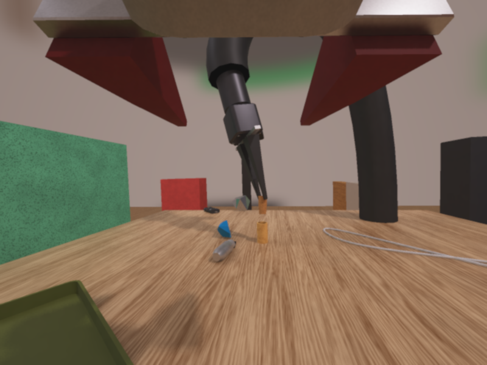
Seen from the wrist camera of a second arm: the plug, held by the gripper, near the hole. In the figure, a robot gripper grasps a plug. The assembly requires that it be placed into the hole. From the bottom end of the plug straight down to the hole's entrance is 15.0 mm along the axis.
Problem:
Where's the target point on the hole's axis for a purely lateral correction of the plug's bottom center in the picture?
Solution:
(261, 214)
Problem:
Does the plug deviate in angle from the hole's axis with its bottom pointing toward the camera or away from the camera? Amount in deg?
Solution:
Can't tell exactly from this view: probably between 20° toward and 9° away. I'd look again from closer, or from another side.
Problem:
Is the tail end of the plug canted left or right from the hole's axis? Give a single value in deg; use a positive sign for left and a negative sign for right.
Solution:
-2
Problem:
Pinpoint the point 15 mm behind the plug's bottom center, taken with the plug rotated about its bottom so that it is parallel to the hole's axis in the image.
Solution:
(262, 205)
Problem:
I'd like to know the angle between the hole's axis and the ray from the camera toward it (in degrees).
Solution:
76°
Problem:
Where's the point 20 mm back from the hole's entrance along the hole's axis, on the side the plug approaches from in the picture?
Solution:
(261, 211)
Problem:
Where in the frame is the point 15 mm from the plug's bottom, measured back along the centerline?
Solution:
(262, 205)
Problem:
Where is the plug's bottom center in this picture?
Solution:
(262, 214)
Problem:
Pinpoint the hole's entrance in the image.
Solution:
(262, 222)
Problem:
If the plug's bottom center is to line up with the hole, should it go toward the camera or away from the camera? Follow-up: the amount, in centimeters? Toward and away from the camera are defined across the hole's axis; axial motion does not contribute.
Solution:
Unclear from this view: probably between 1.90 cm toward and 0.90 cm away. I'd look again from closer, or from another side.
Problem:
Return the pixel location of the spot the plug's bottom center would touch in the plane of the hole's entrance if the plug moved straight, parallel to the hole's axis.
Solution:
(262, 222)
